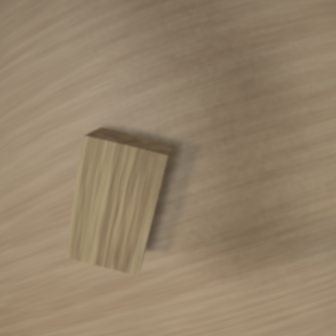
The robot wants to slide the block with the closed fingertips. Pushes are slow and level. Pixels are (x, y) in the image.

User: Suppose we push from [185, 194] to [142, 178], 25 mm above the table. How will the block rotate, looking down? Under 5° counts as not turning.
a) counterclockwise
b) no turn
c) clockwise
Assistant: a
